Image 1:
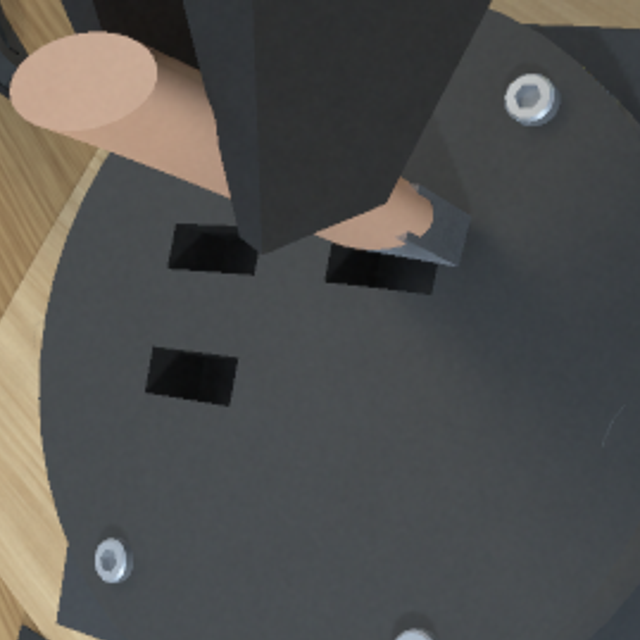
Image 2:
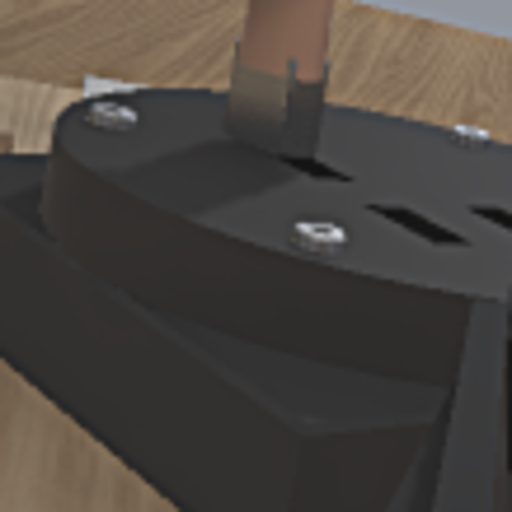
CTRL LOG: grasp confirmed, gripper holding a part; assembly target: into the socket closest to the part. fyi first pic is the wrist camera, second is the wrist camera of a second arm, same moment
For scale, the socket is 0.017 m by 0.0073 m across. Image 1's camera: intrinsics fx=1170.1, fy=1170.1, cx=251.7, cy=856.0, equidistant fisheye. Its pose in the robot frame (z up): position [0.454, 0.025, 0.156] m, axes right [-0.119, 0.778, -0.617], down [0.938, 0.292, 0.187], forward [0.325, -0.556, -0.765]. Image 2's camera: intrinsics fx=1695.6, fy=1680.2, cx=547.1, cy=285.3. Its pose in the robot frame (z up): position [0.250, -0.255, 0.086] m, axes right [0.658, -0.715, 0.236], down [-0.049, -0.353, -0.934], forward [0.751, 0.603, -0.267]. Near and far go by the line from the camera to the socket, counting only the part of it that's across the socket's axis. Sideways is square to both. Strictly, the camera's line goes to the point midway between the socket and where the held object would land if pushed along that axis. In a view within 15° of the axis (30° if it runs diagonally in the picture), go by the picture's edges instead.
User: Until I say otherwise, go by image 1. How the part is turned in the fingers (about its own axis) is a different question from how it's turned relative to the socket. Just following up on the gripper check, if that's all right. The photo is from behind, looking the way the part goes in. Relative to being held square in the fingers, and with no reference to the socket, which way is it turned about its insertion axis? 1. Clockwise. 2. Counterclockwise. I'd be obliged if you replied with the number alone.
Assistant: 2
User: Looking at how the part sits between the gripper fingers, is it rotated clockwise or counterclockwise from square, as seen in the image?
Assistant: Counterclockwise
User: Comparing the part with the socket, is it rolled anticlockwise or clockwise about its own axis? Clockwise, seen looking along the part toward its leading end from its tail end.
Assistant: Clockwise
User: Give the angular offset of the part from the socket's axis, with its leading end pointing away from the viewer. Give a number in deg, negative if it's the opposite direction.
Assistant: +3.5
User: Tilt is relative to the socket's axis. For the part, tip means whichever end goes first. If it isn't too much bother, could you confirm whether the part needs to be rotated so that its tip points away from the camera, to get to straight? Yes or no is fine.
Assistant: No
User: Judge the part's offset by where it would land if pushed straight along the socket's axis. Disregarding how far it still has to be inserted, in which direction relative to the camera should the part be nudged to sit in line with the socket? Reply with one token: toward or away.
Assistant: away
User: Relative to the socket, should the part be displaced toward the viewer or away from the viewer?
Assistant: Away from the viewer
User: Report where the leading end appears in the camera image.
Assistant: (410, 233)
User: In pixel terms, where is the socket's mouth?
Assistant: (381, 262)
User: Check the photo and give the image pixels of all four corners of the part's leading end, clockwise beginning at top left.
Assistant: (364, 201), (470, 218), (458, 266), (352, 247)
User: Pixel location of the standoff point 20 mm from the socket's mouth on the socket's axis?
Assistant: (290, 225)
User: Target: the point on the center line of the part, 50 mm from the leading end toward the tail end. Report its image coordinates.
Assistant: (163, 115)
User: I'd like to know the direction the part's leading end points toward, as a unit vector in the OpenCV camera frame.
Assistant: [0.57, -0.21, 0.80]
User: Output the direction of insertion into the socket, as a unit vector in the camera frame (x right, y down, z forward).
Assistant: [0.62, -0.19, 0.76]
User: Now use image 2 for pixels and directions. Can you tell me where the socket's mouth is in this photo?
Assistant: (304, 163)
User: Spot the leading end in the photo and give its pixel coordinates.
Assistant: (268, 145)
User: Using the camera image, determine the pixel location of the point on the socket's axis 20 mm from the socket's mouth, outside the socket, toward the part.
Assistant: (330, 38)
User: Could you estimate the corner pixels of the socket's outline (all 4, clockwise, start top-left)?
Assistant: (254, 145), (292, 147), (354, 180), (316, 179)
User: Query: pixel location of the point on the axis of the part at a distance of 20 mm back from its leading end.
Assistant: (288, 18)
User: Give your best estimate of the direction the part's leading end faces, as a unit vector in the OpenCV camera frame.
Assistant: [-0.19, 0.95, 0.23]
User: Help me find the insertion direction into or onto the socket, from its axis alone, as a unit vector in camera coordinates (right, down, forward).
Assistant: [-0.24, 0.93, 0.27]
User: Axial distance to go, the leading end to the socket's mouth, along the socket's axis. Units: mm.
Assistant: 1.4 mm
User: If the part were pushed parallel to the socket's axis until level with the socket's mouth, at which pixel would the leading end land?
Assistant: (266, 153)
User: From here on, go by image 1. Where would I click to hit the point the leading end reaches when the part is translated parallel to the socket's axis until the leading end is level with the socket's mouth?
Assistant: (415, 235)
